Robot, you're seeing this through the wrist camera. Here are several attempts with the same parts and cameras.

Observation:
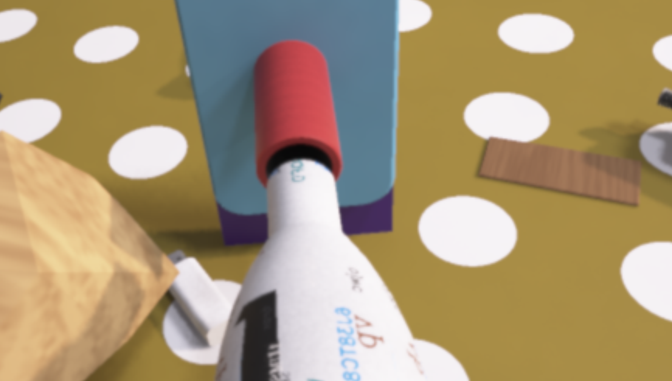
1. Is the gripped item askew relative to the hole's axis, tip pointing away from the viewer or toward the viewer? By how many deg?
0°
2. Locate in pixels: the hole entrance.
(299,169)
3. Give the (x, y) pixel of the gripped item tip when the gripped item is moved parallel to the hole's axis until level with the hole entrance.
(299,169)

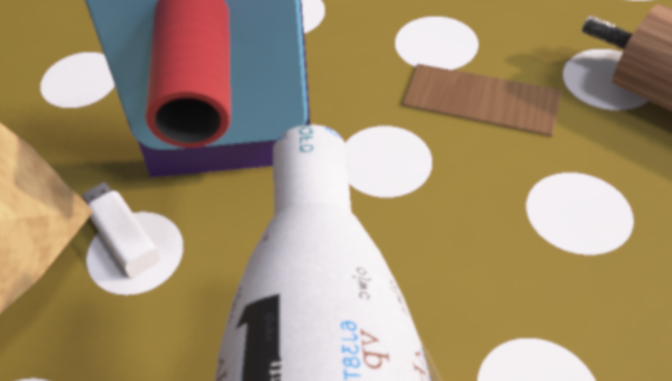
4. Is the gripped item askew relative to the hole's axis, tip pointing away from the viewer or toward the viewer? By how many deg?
toward, 3°
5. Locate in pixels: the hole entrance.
(188,121)
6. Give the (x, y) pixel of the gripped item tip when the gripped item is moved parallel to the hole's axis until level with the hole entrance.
(302,91)
